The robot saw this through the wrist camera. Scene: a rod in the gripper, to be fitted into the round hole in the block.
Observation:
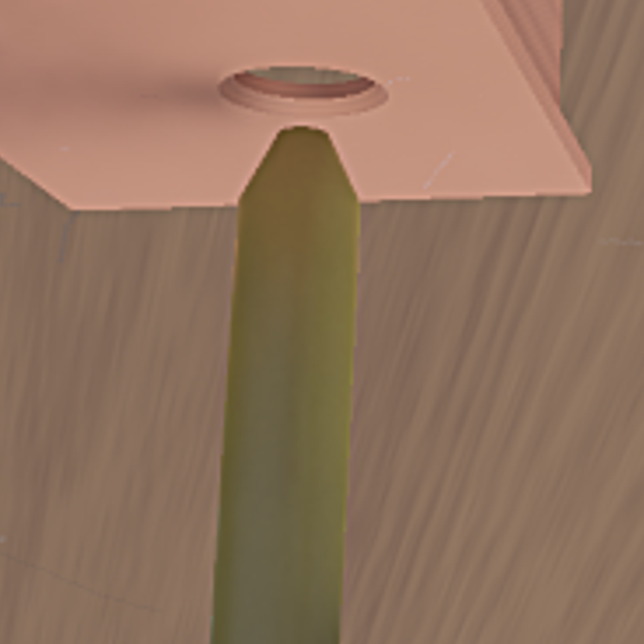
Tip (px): (303,133)
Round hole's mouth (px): (303,92)
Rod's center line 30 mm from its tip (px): (278,587)
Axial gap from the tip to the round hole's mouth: 3.0 mm
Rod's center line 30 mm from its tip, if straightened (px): (278,588)
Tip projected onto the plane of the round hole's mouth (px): (306,91)
